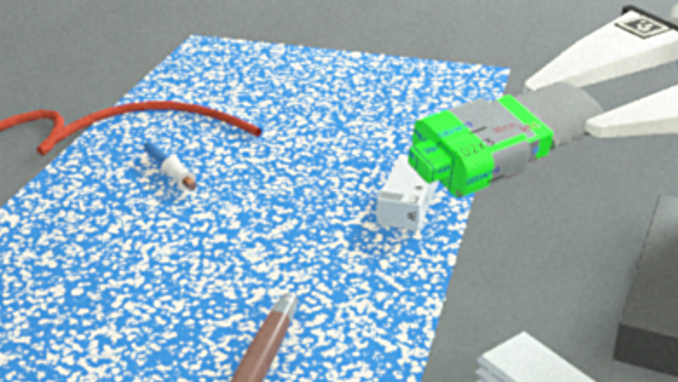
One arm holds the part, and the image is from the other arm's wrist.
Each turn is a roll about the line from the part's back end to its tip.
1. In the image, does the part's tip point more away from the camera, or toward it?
Toward
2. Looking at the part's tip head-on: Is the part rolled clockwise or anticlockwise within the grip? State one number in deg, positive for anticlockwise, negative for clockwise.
-10
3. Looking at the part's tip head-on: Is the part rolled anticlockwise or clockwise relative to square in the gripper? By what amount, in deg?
10 degrees clockwise
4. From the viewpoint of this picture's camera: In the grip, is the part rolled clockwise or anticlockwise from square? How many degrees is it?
10 degrees clockwise
